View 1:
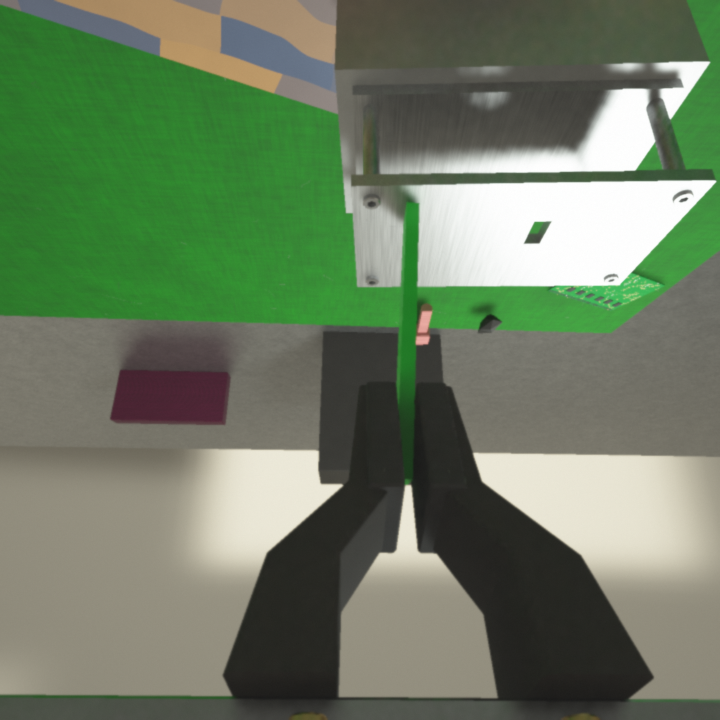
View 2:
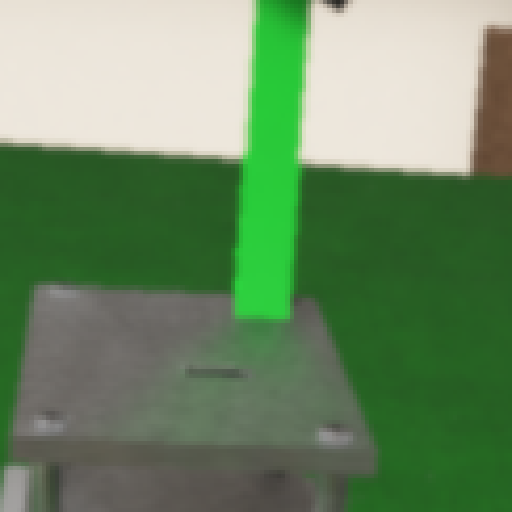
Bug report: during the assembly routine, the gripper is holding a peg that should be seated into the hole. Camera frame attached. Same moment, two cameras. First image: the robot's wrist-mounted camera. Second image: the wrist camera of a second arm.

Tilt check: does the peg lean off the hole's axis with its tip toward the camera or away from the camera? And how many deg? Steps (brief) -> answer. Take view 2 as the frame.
If it were straight, the peg would be seen about 77° from end-on
It's seen about 80° from end-on
Its rear end leans 80 - 77 = 3° away from the camera, so its tip points toward the camera
Final answer: toward, 3 deg

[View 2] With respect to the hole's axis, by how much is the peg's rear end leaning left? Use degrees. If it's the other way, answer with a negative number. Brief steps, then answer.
Tip at [261, 315]
50 mm back along its center line: [280, 34]
If it were straight, that would be at [279, 35]
The difference has a component of 1.2 px right
At about 5.72 px/mm, that's 1.2 / 5.72 = 0.2 mm
Its rear end leans asin(0.2 / 50) = 0° that way
Final answer: 0

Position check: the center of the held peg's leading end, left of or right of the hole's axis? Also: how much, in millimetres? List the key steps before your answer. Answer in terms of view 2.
Tip at [261, 315], hole at [216, 371]
Gap along the axis ≈ 0.3 mm
Pushed straight in, it lands at [261, 317]
Its miss has a component of 40.5 px right
Scale that way ≈ 5.77 px/mm
Offset = 40.5 / 5.77 = 7.0 mm
Final answer: right, 7.0 mm

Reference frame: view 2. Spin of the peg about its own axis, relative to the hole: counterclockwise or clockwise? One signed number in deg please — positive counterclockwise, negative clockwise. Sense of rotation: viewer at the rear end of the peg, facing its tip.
-3

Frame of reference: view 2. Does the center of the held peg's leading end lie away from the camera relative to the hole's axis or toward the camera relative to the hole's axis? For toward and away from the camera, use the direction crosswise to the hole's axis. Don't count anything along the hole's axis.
away
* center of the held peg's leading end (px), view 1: [411, 214]
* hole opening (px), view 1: [537, 233]
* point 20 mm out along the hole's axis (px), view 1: [546, 290]
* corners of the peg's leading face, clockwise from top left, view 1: [406, 202], [419, 203], [415, 225], [403, 224]
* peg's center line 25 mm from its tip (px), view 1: [408, 289]
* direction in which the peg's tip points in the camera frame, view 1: [0.07, -0.93, 0.37]
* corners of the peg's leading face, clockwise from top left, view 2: [233, 312], [287, 315], [288, 319], [234, 315]
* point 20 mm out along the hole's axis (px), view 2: [224, 251]
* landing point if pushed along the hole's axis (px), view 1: [411, 213]

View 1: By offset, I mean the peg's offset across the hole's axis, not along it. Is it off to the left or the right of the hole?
left

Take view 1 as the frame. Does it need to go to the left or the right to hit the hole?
right
